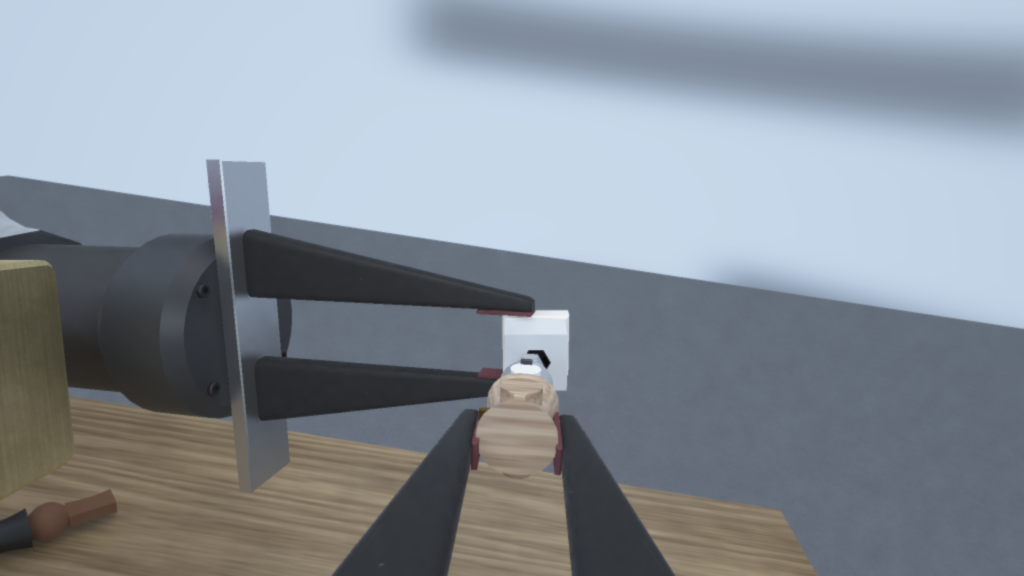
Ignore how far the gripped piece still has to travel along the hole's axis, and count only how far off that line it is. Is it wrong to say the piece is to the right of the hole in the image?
Yes
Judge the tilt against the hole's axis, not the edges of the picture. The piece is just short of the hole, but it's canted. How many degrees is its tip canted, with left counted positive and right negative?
-3.2°
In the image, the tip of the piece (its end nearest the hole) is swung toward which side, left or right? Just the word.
right
